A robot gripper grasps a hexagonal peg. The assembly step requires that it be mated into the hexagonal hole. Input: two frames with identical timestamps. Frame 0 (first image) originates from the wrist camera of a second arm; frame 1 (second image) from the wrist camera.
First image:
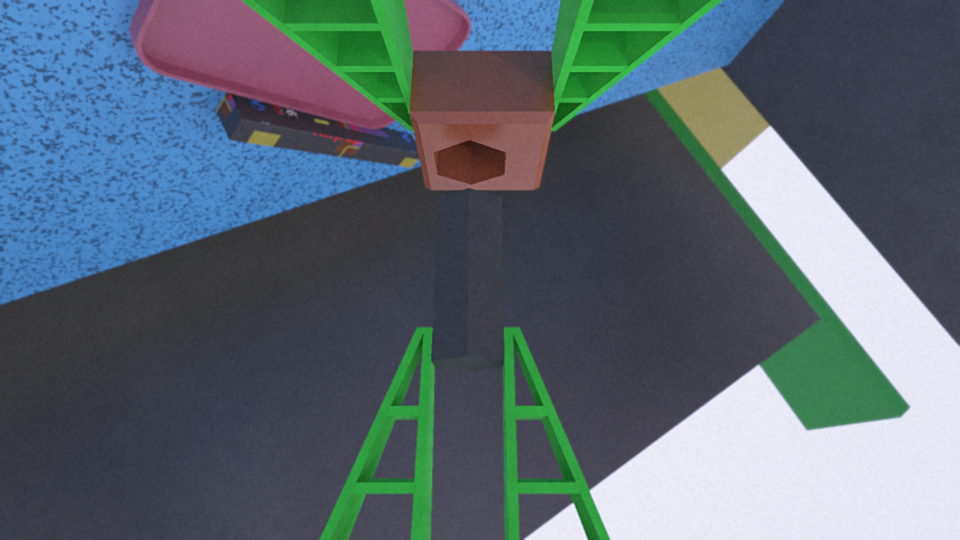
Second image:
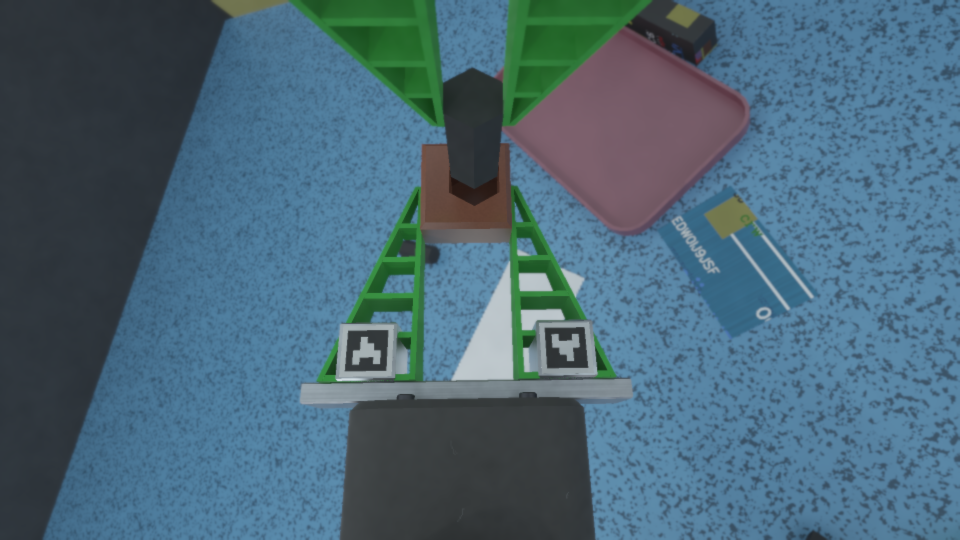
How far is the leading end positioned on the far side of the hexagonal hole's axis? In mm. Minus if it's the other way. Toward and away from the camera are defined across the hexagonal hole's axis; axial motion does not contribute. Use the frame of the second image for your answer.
0.0
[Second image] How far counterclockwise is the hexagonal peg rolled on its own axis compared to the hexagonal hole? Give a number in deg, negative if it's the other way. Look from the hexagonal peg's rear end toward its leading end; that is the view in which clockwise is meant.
0.0
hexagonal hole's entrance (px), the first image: (470, 164)
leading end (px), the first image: (470, 206)
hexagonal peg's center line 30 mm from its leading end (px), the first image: (468, 335)
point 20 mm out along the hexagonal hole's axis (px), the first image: (469, 241)
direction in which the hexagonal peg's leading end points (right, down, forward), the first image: [0.00, -0.93, 0.36]
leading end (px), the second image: (474, 164)
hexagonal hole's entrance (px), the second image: (474, 179)
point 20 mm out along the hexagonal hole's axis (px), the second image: (473, 150)
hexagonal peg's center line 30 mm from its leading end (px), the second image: (473, 110)
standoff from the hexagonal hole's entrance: 11.2 mm
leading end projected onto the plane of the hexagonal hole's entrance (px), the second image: (474, 179)
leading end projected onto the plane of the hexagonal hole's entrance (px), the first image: (470, 164)
